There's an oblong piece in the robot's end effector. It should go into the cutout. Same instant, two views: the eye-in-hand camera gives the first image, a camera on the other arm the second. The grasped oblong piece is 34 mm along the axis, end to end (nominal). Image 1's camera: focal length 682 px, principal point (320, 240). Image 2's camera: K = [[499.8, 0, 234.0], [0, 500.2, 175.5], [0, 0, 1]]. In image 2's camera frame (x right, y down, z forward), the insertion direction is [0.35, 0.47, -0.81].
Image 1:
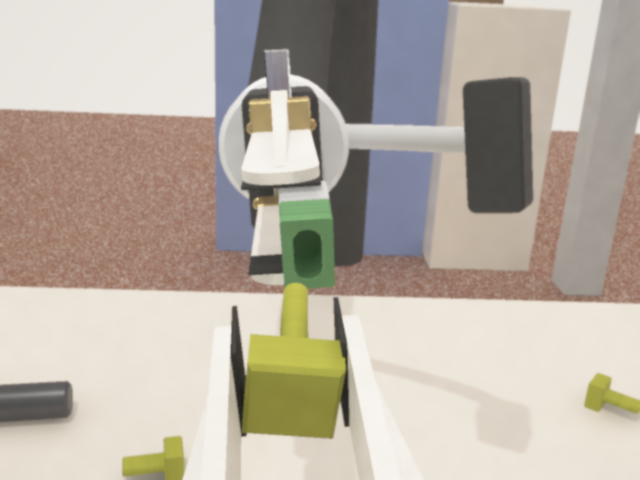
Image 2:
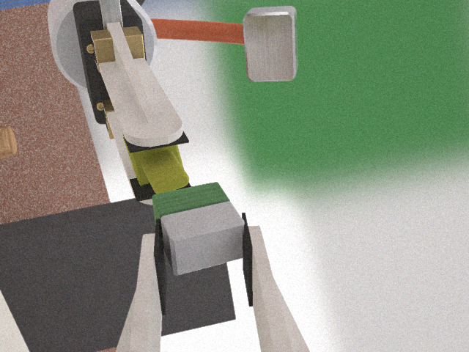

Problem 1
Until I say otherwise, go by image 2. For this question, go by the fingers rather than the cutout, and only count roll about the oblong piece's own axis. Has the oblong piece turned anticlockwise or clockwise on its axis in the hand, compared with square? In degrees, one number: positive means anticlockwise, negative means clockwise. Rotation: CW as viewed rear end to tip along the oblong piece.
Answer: -8.7
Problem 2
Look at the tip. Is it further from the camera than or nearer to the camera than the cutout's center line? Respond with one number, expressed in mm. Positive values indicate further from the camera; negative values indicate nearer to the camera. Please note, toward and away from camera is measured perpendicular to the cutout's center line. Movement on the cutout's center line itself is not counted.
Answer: 4.2
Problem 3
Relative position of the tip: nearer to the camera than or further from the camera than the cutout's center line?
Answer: Further
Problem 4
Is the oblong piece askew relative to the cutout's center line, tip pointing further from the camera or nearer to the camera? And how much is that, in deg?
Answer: 2.1° nearer
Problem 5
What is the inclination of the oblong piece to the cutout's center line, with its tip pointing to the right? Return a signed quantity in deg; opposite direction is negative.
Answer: 1.9
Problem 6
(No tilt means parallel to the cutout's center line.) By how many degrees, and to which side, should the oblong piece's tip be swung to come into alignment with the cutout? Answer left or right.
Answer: 1.9 degrees, left
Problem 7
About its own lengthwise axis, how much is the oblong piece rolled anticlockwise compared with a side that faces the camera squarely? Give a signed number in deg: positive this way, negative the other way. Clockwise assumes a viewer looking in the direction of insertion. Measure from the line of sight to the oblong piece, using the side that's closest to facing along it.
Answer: 12.0
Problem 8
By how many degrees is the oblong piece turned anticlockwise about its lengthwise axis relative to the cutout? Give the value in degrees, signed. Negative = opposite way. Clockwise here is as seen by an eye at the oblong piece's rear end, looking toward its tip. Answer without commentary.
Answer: -8.8
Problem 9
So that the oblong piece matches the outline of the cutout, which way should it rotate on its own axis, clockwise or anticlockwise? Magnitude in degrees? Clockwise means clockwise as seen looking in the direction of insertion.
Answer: 8.8° anticlockwise
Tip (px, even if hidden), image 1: (294, 303)
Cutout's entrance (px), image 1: (308, 255)
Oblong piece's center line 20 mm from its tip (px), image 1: (293, 359)
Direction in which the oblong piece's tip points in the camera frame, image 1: [-0.02, -0.53, 0.85]
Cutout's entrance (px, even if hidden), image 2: (187, 206)
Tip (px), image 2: (172, 184)
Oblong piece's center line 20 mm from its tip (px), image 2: (159, 162)
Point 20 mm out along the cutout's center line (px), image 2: (172, 177)
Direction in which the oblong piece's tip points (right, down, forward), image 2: [0.36, 0.43, -0.83]
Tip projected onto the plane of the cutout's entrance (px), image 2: (188, 217)
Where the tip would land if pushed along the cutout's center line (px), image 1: (291, 256)
